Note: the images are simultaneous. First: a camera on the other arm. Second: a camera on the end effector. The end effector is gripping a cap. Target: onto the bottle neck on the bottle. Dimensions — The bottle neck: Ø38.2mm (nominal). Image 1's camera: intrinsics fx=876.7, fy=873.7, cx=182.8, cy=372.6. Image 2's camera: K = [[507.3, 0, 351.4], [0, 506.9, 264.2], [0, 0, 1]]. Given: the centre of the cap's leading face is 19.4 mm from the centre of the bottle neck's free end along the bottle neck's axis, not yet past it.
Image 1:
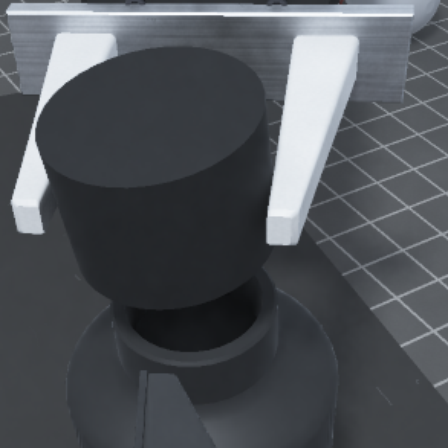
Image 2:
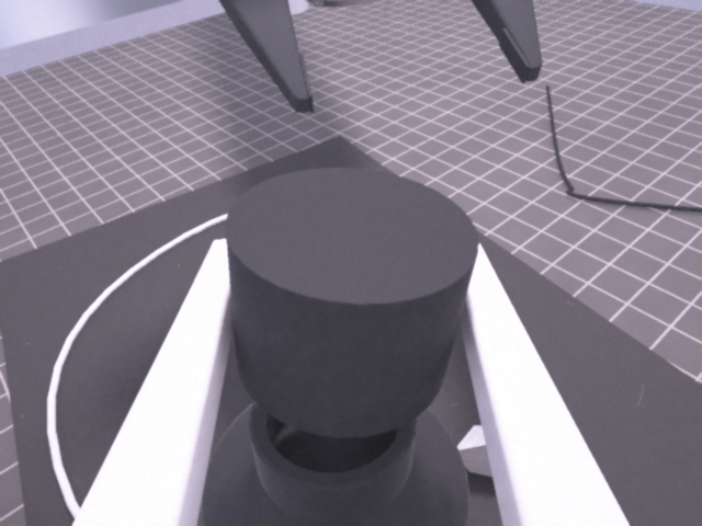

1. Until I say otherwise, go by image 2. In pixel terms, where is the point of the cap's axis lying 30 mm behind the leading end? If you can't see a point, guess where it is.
[353, 225]
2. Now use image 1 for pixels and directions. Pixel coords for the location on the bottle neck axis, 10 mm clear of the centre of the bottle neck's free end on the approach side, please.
[190, 267]
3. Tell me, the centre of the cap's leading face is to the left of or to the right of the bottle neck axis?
left
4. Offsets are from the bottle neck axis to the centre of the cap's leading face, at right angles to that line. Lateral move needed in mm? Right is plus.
2 mm
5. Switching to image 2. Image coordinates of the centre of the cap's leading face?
[341, 349]
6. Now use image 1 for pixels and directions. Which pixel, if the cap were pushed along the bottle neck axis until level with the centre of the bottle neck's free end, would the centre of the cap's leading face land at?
[183, 298]
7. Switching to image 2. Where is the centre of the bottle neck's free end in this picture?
[333, 410]
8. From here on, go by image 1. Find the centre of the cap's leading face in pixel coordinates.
[175, 235]
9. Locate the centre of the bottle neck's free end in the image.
[193, 299]
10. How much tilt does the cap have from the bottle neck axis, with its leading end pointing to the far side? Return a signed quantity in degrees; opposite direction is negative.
-1
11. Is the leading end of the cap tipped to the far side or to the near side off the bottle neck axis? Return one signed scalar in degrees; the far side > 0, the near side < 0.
-1
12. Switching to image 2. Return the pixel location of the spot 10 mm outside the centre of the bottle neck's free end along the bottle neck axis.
[331, 380]
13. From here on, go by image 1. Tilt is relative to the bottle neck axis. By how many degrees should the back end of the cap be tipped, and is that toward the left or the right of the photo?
5°, toward the right.
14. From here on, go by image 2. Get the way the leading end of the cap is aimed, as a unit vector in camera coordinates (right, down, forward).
[-0.08, 0.81, 0.59]
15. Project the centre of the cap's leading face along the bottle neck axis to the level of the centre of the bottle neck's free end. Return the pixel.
[343, 409]
